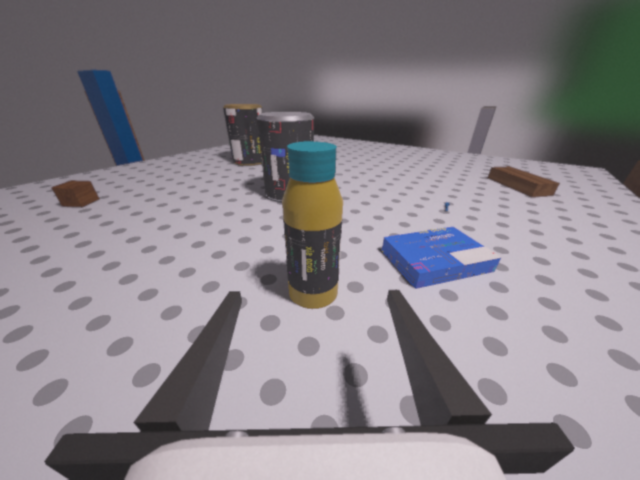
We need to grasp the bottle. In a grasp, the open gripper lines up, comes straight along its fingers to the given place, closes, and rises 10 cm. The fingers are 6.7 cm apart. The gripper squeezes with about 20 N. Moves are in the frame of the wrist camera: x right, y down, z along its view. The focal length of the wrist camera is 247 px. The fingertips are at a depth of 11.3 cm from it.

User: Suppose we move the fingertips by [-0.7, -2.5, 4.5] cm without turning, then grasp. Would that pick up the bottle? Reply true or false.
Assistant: false

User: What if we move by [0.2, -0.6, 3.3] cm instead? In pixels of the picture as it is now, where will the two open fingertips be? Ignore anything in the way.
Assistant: [262, 272] and [376, 271]

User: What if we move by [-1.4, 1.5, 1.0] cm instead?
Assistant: [219, 320] and [353, 319]
